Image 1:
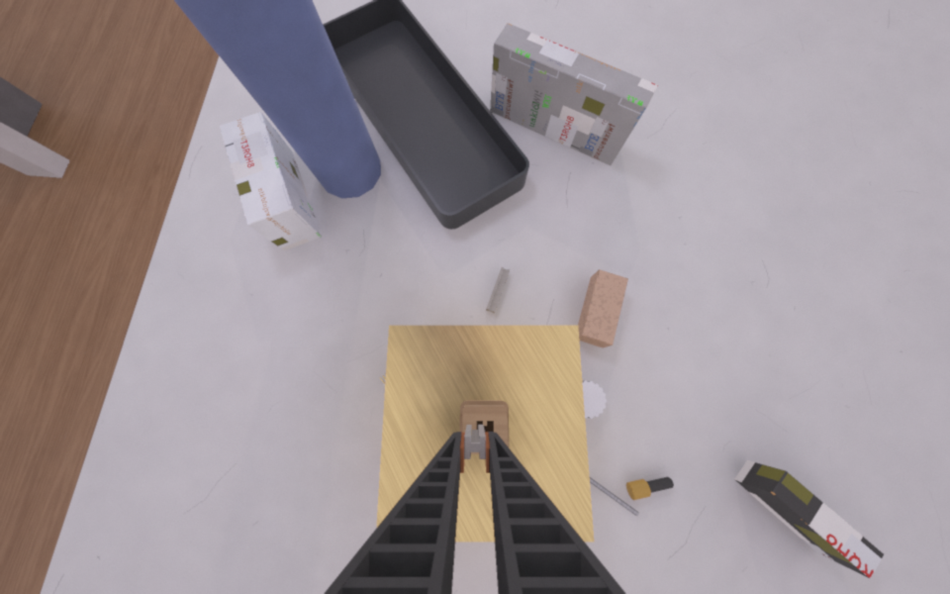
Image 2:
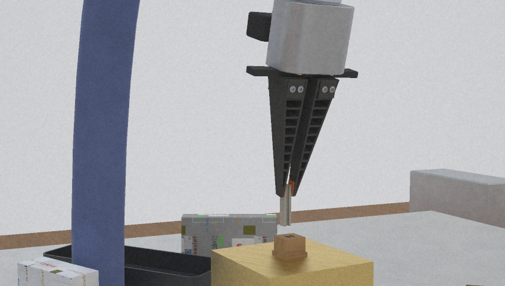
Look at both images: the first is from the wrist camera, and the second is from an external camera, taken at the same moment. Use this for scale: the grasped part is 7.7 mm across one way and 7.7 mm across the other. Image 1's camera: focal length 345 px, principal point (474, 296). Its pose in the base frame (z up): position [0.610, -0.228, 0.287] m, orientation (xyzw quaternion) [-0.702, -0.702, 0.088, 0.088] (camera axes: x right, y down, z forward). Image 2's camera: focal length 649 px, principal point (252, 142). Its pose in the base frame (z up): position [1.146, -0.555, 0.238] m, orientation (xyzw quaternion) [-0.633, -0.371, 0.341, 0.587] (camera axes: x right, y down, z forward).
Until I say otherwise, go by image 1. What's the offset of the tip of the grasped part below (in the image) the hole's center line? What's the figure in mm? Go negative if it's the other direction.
+0.1
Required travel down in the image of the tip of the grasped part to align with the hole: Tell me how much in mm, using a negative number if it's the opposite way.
-0.1
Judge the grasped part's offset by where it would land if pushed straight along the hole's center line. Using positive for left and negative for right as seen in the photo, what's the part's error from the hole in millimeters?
+5.1 mm
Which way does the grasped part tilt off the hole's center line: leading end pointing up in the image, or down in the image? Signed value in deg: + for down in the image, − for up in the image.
0
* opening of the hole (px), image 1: (485, 429)
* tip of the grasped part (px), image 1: (475, 433)
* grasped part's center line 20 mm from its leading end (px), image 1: (475, 439)
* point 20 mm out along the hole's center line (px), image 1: (486, 435)
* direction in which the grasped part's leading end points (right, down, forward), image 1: [0.00, 0.25, 0.97]
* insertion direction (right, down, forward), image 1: [0.00, 0.25, 0.97]
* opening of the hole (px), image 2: (289, 236)
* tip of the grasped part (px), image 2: (285, 225)
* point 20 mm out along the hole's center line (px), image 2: (289, 215)
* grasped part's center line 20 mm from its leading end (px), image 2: (285, 204)
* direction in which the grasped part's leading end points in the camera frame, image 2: [0.00, 1.00, 0.08]
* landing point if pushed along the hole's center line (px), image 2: (285, 237)
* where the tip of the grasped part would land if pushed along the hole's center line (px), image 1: (475, 430)
